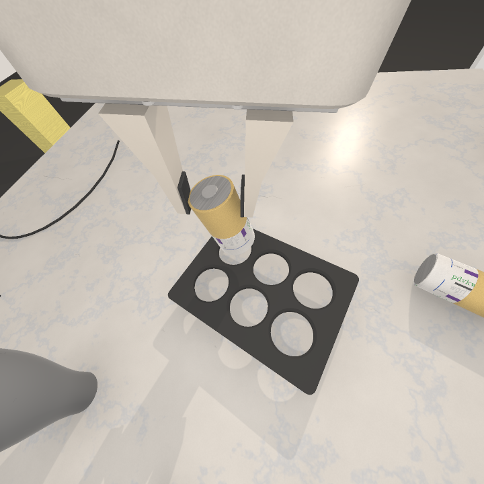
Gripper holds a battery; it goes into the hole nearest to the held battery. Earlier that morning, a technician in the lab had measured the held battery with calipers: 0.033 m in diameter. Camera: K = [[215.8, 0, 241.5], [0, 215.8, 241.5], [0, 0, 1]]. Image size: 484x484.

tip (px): [236, 238]
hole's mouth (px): [234, 248]
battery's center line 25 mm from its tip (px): [227, 223]
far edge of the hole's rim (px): [230, 235]
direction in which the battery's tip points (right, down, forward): [0.28, 0.50, 0.82]
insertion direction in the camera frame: [0.13, 0.51, 0.85]
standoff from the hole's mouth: 21.9 mm
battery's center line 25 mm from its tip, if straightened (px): [232, 222]
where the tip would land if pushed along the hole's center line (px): [240, 250]

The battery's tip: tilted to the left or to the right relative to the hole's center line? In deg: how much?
8° right

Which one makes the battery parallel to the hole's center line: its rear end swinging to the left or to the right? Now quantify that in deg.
8° right

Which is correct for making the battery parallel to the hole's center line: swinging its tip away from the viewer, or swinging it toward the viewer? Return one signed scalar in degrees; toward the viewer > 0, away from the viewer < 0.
-3

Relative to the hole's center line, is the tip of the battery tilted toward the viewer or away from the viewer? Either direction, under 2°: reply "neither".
toward

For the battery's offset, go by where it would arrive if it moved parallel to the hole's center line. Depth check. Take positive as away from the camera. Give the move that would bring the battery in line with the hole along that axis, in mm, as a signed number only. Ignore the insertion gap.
+4.0

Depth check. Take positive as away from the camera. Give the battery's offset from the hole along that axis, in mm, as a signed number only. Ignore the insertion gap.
-4.0
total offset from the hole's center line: 6.5 mm
